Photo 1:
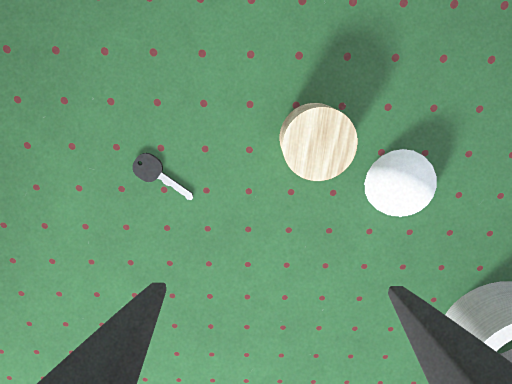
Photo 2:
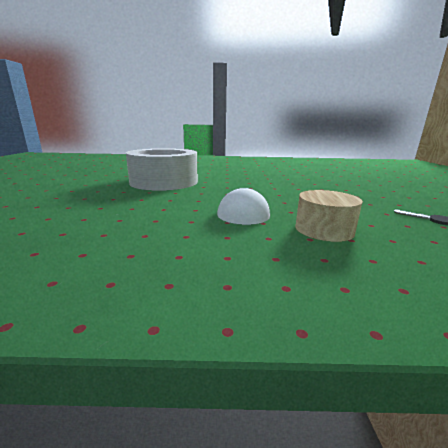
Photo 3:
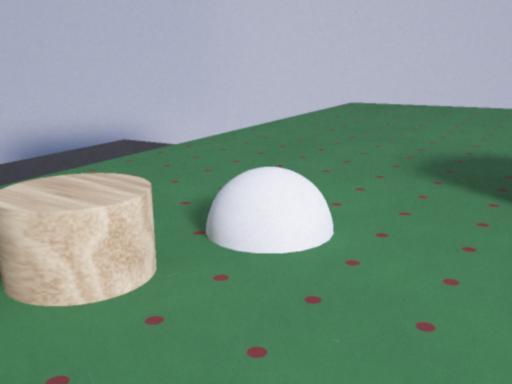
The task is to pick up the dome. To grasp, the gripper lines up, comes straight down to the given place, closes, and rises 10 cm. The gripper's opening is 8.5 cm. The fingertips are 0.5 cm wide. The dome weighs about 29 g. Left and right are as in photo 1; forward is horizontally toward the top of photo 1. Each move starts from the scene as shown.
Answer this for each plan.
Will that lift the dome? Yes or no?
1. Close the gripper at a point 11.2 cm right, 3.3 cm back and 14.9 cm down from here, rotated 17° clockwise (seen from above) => No
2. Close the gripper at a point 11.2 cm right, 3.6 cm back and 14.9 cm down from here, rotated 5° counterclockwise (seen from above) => No
